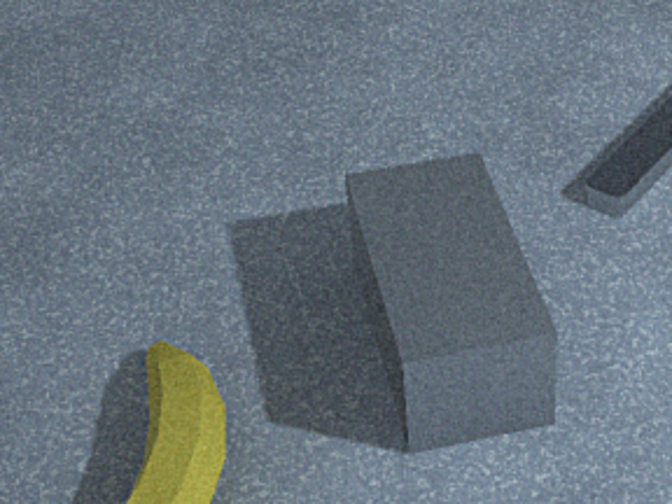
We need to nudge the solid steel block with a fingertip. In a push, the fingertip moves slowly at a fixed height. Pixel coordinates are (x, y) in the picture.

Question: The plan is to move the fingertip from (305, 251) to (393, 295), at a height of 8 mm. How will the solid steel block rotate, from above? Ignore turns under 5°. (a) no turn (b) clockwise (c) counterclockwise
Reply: b
